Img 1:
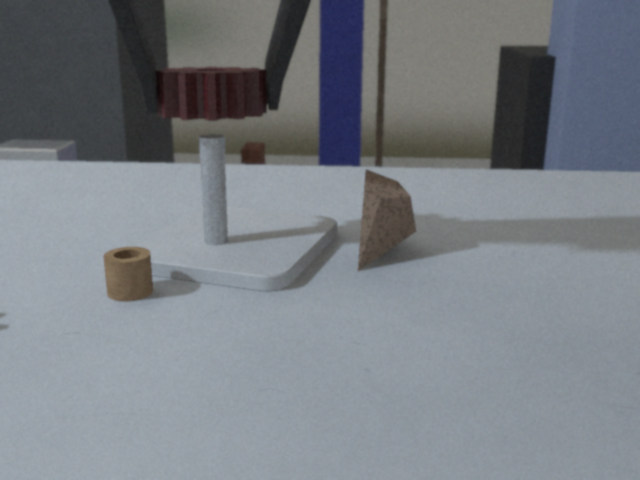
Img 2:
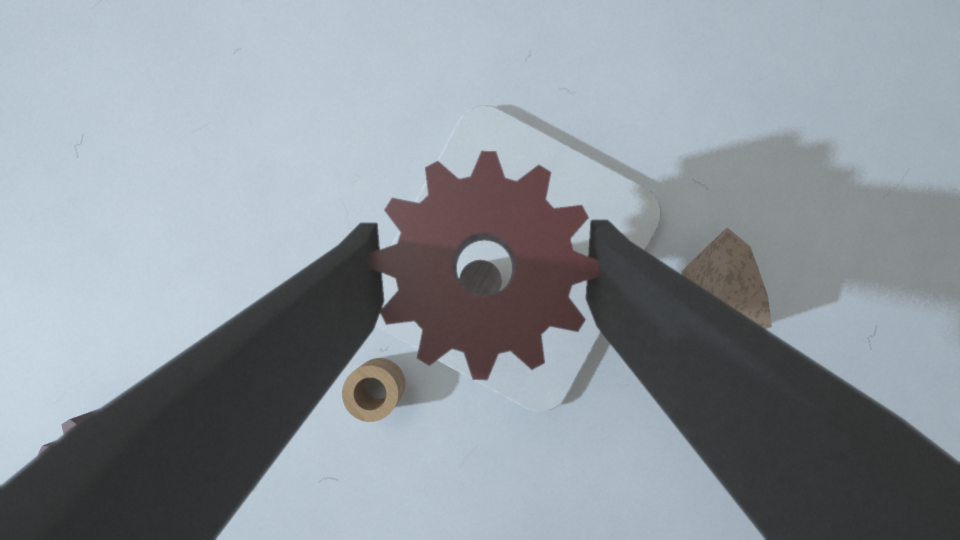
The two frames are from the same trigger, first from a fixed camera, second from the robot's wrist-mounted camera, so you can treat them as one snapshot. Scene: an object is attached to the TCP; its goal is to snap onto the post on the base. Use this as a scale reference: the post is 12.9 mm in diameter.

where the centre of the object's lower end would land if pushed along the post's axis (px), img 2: x=484, y=268
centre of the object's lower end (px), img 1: x=213, y=113
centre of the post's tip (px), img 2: x=480, y=281
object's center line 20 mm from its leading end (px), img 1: x=211, y=74
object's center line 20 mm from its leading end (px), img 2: x=484, y=264
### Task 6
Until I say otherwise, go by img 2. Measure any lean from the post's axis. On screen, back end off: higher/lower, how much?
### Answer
Higher, 2.1°
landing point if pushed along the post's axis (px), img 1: x=214, y=134
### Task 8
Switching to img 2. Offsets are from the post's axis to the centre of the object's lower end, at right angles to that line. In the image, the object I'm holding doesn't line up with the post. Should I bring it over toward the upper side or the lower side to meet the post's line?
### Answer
lower
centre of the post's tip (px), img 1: x=211, y=136
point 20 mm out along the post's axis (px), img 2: x=479, y=282
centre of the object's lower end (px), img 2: x=484, y=268
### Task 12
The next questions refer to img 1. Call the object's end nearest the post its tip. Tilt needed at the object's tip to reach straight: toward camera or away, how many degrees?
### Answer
Away, 2.1°
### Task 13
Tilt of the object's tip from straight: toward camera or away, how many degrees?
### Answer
Toward, 2.1°
